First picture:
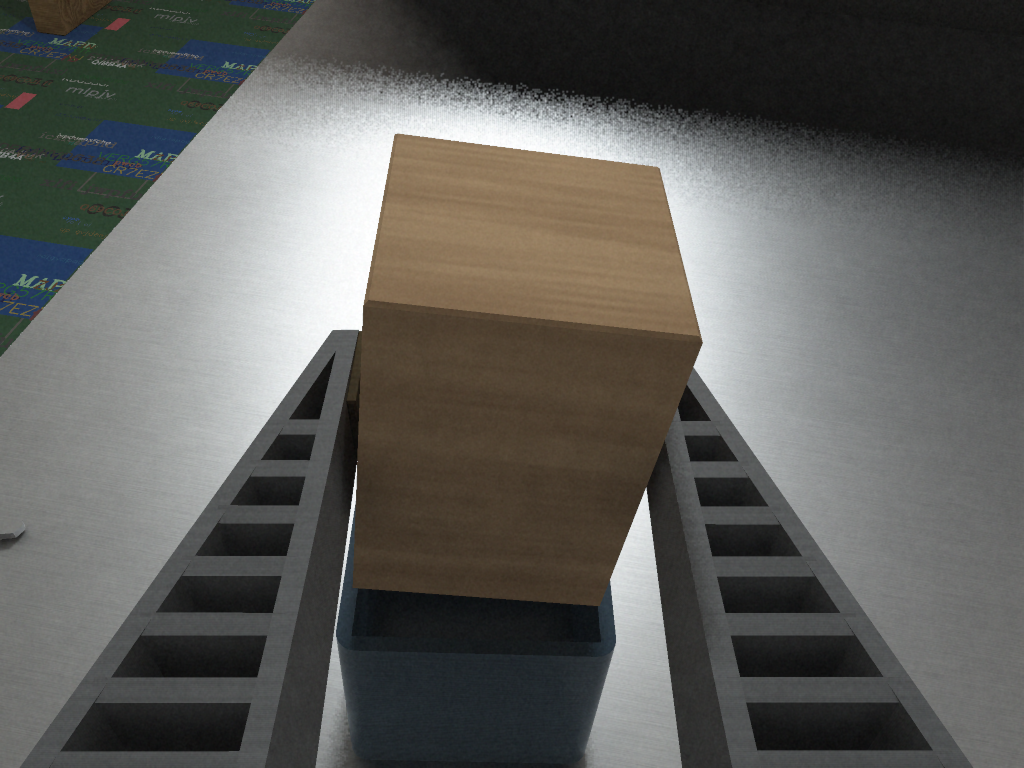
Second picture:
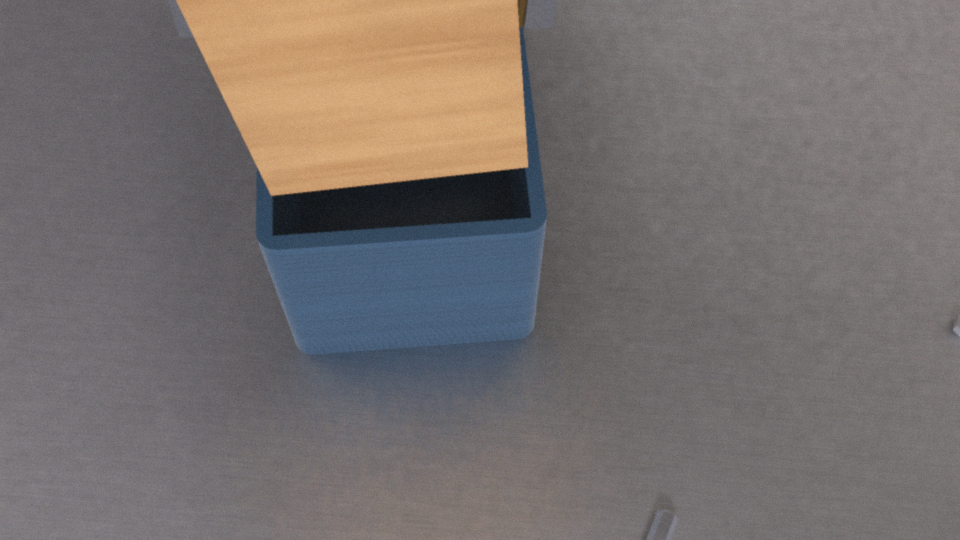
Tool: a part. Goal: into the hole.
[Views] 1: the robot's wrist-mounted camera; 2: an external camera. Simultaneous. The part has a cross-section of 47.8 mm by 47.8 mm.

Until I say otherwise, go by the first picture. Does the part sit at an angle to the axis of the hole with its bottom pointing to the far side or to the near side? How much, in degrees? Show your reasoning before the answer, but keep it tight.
If it were straight, the part would be seen about 38° from end-on
It's seen about 39° from end-on
Its upper end leans 39 - 38 = 1° to the far side, so its bottom points to the near side
Answer: 1 deg to the near side
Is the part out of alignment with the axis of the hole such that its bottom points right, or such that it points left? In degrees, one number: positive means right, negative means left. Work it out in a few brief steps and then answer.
Bottom at (479, 501)
50 mm back along its center line: (514, 321)
If it were straight, that would be at (491, 320)
The difference has a component of 23.2 px right
At about 5.77 px/mm, that's 23.2 / 5.77 = 4.0 mm
Its upper end leans asin(4.0 / 50) = 5° that way, so its bottom points left
Answer: -5
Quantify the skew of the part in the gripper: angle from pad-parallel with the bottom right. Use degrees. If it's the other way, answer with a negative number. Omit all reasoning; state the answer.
-8
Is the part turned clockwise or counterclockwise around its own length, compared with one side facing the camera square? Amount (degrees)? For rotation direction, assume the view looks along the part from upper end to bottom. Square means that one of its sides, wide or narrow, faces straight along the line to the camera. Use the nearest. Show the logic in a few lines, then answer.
Across its bottom, its midline runs from (369, 491) to (587, 510)
Square to the camera, that would run from (372, 480) to (587, 521)
So it's rolled about 7° counterclockwise
Answer: 7 deg counterclockwise
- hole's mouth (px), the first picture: (479, 536)
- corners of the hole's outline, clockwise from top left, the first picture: (377, 448), (584, 455), (600, 642), (351, 635)
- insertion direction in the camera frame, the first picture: [-0.06, 0.72, 0.69]
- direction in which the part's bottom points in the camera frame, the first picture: [-0.14, 0.71, 0.68]
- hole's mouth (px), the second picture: (396, 120)
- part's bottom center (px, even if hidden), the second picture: (393, 79)
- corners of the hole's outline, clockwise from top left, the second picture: (274, 32), (506, 18), (531, 217), (272, 235)
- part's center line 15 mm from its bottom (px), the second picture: (381, 29)
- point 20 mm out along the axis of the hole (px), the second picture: (389, 58)
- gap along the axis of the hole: 13.2 mm
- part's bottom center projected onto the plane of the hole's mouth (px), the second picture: (398, 119)
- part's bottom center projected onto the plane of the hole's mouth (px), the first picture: (477, 538)
